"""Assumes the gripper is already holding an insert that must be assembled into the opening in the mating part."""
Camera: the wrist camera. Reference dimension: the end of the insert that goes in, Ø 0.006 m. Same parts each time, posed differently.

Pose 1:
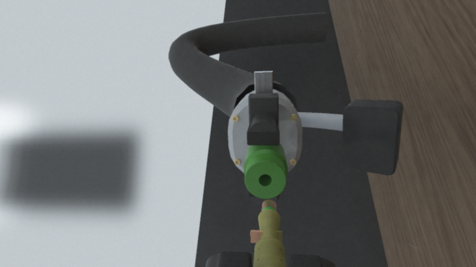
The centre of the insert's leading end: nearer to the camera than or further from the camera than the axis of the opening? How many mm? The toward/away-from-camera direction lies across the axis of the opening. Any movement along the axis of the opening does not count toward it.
3.2 mm further
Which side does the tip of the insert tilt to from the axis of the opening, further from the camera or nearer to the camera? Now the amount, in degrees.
0°
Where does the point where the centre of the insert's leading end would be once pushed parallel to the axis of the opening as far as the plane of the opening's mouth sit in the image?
(268,186)
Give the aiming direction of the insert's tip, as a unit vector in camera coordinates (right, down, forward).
[0.10, -0.25, 0.96]

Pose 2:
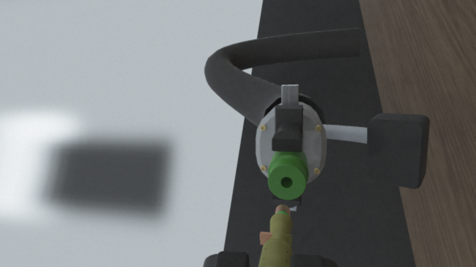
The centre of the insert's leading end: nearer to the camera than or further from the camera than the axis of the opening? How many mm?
0.1 mm further
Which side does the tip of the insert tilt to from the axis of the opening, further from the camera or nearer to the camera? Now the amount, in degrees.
0°
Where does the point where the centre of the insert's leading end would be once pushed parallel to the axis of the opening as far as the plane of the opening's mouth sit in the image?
(286,182)
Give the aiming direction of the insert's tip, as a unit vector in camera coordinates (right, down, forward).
[0.22, -0.19, 0.96]

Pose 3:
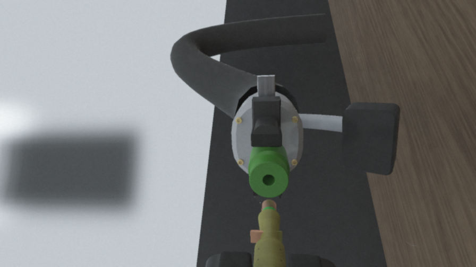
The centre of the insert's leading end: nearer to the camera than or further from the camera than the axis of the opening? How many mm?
0.0 mm
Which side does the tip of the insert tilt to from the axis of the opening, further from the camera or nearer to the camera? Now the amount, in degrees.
0°
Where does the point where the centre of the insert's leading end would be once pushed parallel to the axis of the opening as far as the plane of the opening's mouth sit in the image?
(268,180)
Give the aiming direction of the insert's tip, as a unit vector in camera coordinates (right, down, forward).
[0.10, -0.25, 0.96]

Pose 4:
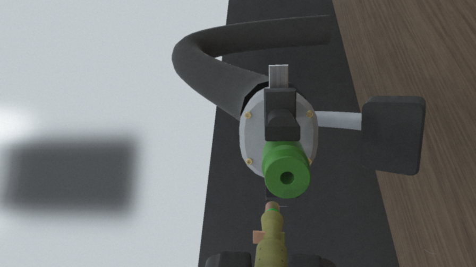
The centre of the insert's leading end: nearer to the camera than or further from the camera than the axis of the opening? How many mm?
8.6 mm further
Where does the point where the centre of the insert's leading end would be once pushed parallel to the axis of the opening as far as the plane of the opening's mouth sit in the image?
(272,197)
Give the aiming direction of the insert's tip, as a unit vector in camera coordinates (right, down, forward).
[0.13, -0.23, 0.97]
